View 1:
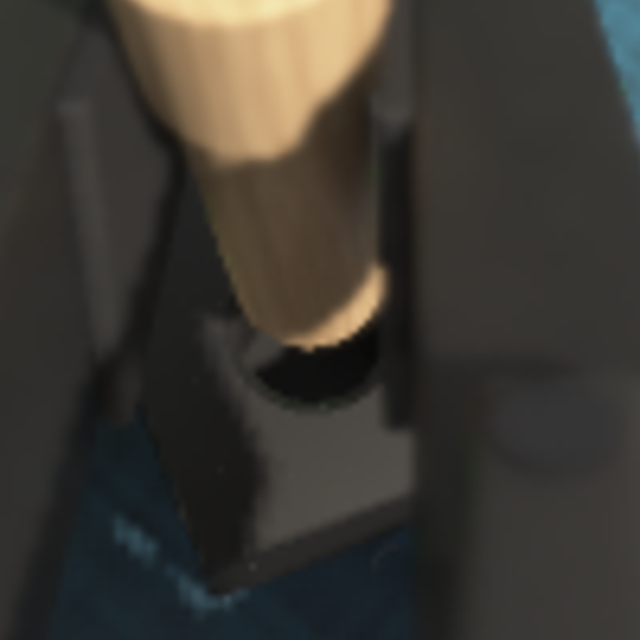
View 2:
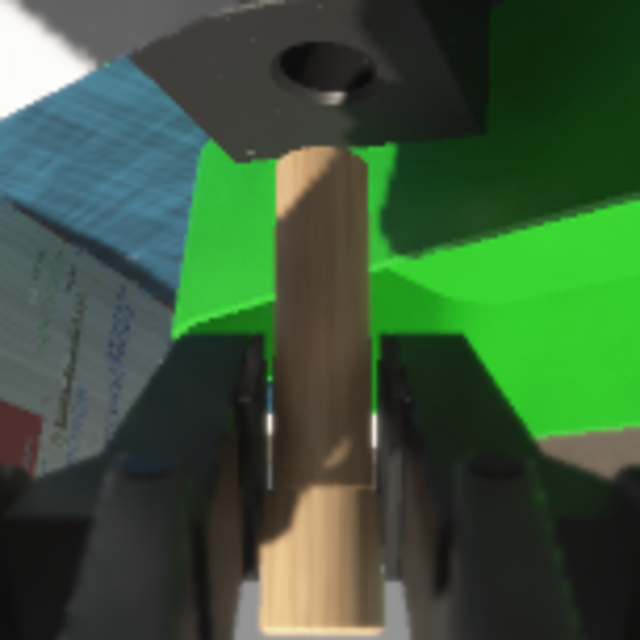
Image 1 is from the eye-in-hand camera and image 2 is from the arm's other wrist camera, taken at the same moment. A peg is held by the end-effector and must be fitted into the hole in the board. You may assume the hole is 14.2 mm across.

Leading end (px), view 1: (308, 276)
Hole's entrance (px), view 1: (311, 329)
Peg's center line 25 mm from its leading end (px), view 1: (286, 171)
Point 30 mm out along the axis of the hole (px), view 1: (324, 227)
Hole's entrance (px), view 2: (327, 74)
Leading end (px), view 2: (322, 169)
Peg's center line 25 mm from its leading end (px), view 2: (322, 336)
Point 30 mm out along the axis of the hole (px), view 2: (306, 258)
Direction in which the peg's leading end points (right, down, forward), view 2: [0.00, -0.98, 0.21]
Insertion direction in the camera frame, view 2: [0.10, -0.97, 0.21]
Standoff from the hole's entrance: 15.9 mm
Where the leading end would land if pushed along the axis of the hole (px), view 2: (332, 76)
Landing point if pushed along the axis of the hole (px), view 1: (303, 325)
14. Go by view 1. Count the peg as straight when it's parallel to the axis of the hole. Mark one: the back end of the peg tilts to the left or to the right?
left
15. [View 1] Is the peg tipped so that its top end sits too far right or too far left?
left
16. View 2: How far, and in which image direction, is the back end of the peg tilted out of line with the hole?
5° to the right
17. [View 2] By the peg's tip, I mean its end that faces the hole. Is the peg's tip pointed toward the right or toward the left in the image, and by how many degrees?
Toward the left, 5°
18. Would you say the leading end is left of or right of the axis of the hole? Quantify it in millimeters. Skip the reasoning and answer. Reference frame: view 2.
0.8 mm right
